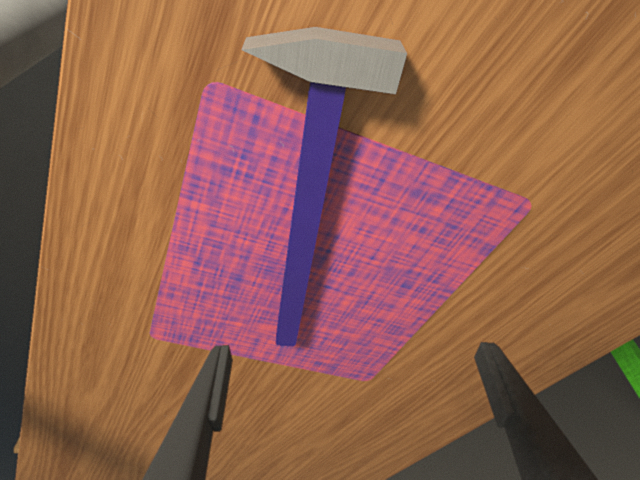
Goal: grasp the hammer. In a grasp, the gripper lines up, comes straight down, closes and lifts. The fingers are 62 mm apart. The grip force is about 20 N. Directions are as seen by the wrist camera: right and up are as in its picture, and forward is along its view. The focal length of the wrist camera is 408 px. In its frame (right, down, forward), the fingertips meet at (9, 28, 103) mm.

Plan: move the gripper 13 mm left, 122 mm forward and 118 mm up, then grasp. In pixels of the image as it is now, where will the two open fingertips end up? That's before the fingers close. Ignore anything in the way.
(255, 77) and (367, 76)

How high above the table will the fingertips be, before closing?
4 mm

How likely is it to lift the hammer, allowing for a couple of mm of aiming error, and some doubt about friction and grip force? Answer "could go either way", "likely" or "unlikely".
unlikely
